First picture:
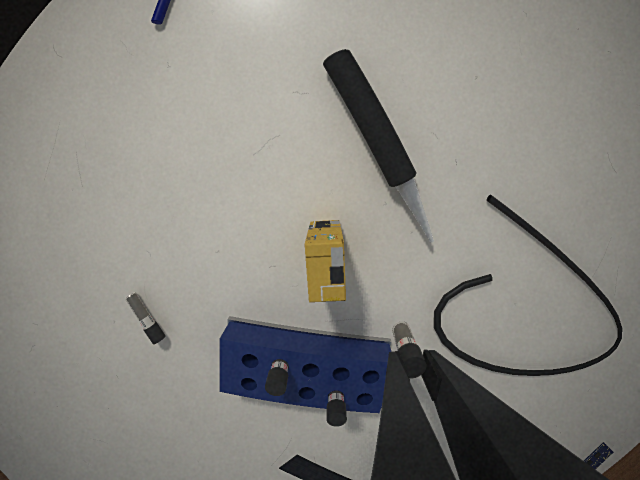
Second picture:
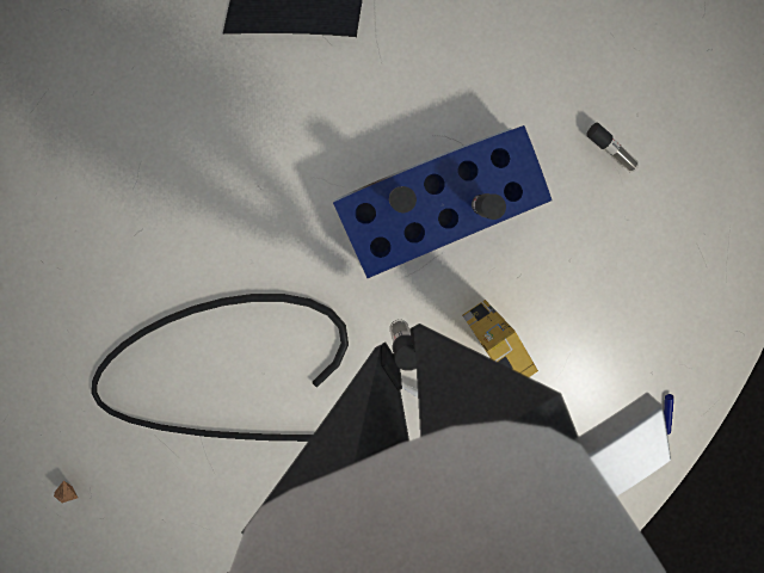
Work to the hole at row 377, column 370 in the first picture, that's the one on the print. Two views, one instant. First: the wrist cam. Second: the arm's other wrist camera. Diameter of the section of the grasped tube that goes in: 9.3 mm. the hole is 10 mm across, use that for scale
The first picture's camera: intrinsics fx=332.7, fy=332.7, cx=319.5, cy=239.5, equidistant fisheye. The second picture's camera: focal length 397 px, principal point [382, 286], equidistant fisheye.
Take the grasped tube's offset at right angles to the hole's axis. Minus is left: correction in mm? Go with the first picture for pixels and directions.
-23.0 mm

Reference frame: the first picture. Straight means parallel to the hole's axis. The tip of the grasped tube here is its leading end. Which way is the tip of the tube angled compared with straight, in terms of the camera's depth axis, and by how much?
Away from the camera, 2°

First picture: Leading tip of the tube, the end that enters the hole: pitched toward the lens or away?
Away

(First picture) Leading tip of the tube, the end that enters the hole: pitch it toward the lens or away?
Toward the lens

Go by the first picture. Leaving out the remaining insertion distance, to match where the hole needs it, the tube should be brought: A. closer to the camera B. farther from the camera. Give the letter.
B

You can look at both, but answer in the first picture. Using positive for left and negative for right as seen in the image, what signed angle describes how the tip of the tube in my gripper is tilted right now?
-2°

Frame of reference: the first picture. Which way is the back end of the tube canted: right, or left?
It's canted left.
